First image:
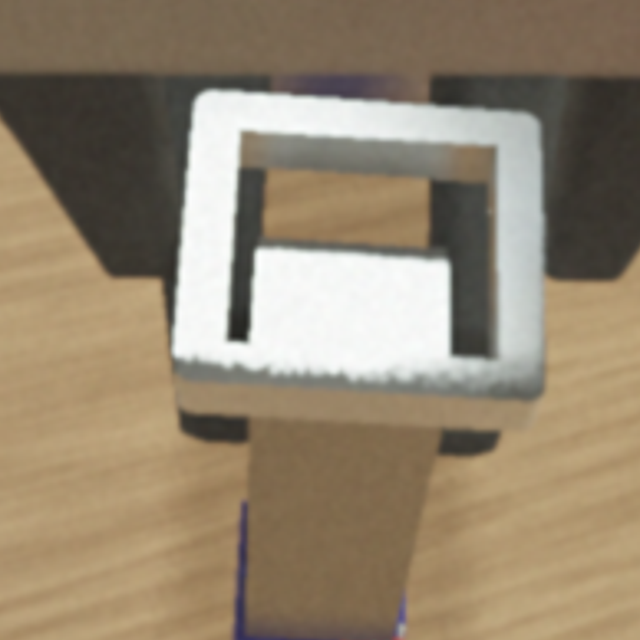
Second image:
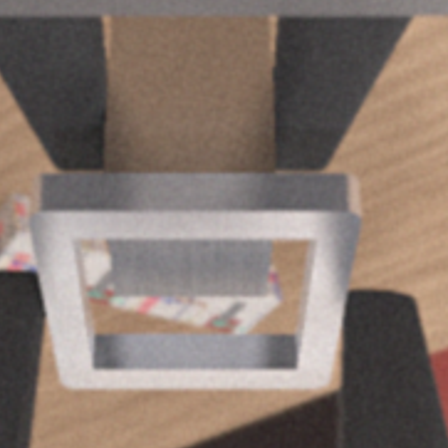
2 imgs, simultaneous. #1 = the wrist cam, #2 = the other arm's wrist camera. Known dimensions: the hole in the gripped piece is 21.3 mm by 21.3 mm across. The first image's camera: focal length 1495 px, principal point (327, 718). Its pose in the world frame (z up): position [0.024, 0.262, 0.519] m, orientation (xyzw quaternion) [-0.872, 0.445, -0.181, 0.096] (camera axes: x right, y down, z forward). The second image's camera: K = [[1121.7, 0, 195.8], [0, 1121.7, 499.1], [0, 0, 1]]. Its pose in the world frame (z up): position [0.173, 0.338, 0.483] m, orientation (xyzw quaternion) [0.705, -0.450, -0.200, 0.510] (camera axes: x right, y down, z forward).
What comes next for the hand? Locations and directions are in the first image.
It's lined up and straight, so guide it straight on.
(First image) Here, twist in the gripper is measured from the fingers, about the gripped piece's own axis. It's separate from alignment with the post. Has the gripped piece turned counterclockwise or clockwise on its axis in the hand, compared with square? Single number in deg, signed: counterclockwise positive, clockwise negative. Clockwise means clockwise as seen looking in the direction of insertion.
-0.6
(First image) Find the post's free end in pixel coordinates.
(351, 320)
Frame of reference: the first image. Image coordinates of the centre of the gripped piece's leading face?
(360, 277)
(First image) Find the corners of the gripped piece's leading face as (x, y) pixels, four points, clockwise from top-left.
(198, 131), (529, 153), (535, 434), (175, 413)
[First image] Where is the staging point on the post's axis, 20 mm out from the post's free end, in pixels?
(371, 149)
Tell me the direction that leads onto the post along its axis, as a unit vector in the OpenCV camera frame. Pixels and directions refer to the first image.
[-0.06, 0.37, 0.93]
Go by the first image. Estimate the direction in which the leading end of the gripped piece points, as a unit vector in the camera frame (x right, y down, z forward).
[-0.06, 0.37, 0.93]
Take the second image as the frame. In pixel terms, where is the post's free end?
(190, 249)
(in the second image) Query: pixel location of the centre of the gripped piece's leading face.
(195, 272)
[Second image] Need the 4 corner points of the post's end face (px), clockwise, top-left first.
(102, 193), (277, 193), (267, 297), (114, 297)
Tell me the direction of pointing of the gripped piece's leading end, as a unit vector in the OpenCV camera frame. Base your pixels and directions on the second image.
[0.00, -0.90, 0.43]
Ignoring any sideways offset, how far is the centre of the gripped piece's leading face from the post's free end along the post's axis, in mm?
4 mm
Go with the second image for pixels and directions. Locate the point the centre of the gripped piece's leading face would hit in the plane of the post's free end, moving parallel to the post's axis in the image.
(195, 239)
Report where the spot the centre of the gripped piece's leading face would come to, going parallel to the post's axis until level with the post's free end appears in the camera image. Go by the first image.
(357, 307)
